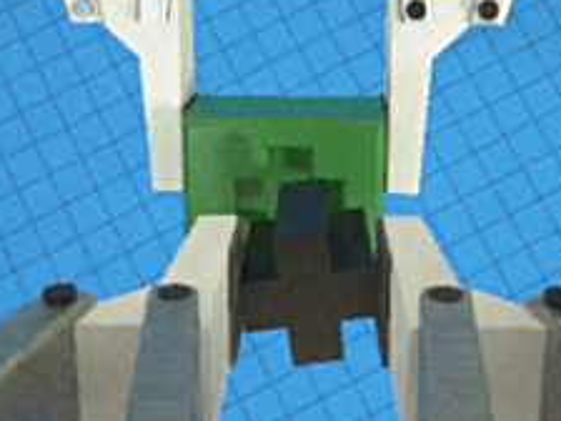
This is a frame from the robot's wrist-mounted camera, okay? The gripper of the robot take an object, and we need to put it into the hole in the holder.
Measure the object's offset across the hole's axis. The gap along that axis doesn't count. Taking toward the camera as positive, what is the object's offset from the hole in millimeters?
-1.3 mm

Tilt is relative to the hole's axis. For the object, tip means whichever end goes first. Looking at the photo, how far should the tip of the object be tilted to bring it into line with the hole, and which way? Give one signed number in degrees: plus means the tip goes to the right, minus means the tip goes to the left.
1.6°

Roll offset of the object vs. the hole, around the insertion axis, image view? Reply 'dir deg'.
ccw 8.1

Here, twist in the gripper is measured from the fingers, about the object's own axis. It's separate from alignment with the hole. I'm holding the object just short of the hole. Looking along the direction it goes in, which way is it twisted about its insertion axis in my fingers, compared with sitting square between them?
Counterclockwise

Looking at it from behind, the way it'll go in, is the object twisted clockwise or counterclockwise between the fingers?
counterclockwise

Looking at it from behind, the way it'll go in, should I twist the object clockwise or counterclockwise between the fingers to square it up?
clockwise

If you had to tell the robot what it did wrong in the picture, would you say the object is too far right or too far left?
I'd say it's too far right.

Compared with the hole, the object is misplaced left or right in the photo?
Right

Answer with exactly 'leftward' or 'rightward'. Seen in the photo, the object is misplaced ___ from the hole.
rightward
